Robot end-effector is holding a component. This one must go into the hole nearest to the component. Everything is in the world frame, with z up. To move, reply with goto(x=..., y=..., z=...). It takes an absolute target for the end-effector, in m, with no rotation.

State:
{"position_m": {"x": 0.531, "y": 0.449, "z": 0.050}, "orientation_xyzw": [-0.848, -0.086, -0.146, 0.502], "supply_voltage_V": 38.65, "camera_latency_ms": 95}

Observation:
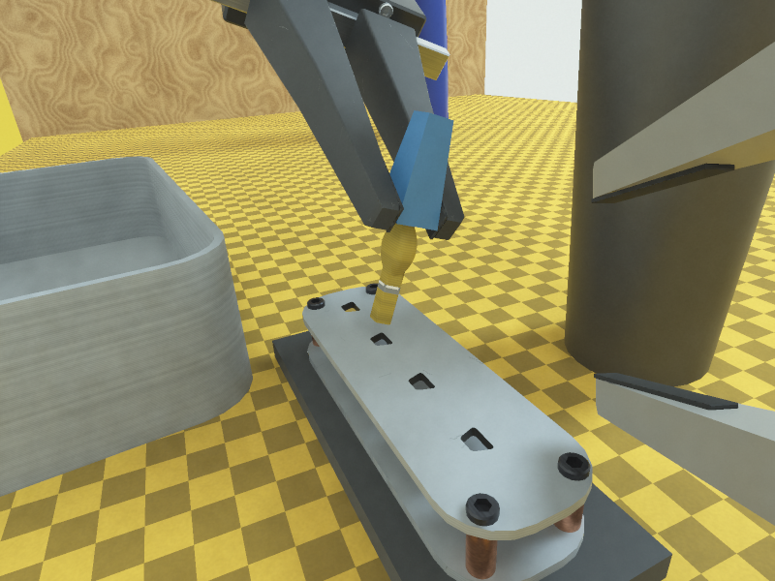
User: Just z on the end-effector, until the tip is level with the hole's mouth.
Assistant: goto(x=0.531, y=0.449, z=0.044)
